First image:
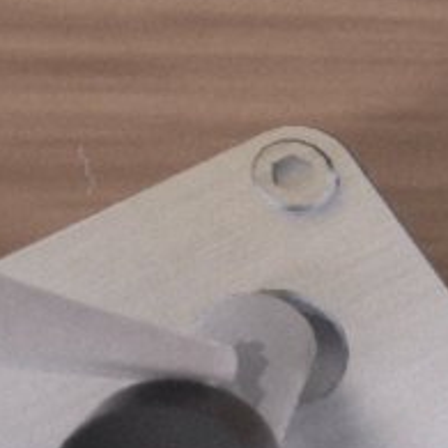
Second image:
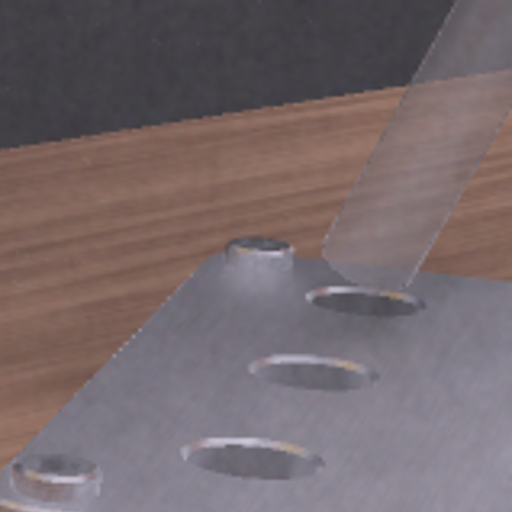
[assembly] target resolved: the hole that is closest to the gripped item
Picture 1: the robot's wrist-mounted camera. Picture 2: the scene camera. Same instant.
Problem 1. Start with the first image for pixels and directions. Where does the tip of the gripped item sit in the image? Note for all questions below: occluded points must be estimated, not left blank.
(257, 342)
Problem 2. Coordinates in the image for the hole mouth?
(277, 350)
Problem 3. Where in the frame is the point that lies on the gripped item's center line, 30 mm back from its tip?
(199, 434)
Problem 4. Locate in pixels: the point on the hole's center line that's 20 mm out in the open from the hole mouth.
(215, 305)
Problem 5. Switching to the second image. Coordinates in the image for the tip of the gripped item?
(362, 268)
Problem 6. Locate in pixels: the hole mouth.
(365, 301)
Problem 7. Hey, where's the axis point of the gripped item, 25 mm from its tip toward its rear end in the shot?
(489, 44)
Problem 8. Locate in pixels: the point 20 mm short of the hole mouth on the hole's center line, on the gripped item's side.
(393, 96)
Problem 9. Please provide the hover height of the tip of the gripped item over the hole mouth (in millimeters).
3.3 mm
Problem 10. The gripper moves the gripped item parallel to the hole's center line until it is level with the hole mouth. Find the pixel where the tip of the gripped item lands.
(358, 301)
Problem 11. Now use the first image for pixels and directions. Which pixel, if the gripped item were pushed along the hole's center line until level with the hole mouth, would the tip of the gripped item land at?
(266, 348)
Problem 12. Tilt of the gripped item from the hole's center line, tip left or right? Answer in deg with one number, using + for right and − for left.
-5.7
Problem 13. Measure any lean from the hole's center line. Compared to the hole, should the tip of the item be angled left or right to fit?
Right.
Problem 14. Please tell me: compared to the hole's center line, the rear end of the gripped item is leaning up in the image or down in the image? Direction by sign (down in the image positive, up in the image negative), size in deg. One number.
22.5
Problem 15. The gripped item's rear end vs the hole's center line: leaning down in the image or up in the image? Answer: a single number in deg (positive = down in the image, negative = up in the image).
22.5
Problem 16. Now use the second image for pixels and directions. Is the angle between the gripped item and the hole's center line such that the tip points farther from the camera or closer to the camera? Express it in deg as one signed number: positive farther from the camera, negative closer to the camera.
11.5
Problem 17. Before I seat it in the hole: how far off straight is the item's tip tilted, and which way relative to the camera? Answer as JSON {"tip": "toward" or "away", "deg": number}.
{"tip": "away", "deg": 11.5}
